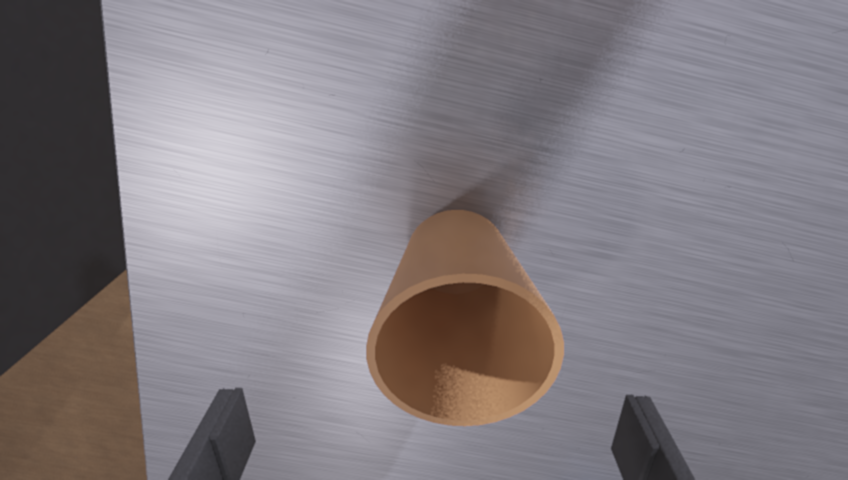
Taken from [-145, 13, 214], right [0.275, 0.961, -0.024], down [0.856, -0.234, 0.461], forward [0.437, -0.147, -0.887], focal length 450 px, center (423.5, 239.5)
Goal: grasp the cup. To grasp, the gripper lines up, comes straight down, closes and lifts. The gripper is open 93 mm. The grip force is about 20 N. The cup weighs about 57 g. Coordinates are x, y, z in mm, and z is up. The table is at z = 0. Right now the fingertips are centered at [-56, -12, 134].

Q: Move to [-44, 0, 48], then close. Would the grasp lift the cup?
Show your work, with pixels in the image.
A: Open fingertips: [360, 269] and [577, 271]
Their height above the table: 48 mm
Way in: clear.
The fingers overlap it by 33 mm from their tips.
Width at the pads: 67 mm
Once gripped, the pads press on it about 5° from head-on.
Weight: about 57 g
Center of mass: [458, 294], 20 mm horizontally from the middle of where it's gripped
The pads can hold that.
Answer: Yes.
